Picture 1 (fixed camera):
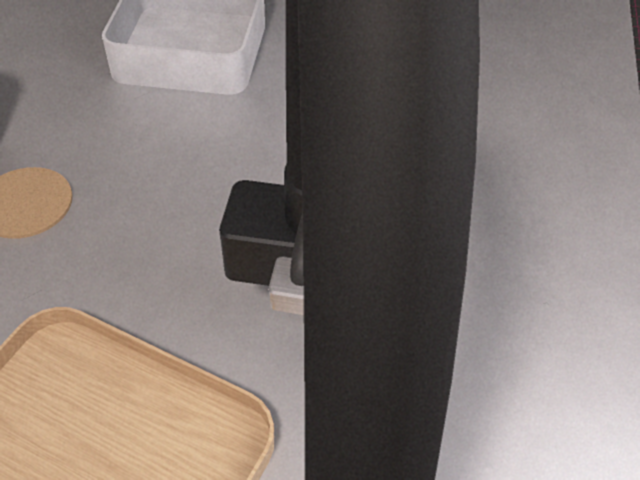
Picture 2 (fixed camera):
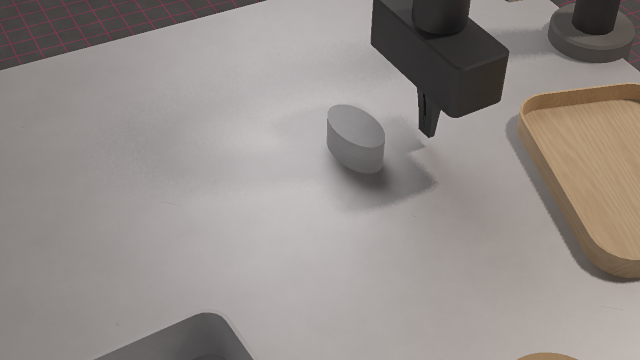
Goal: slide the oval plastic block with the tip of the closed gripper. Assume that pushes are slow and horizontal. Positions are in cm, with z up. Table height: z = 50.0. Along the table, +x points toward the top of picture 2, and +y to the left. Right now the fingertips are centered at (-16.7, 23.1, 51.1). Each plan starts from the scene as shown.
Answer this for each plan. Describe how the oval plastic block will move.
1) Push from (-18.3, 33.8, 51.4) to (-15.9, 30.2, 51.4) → It slides, and turns clockwise by about 40° (seen from above).
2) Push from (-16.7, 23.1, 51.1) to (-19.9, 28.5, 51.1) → It slides, and turns clockwise by about 25° (seen from above).
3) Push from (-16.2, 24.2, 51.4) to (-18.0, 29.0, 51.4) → It slides along with almost no turn.
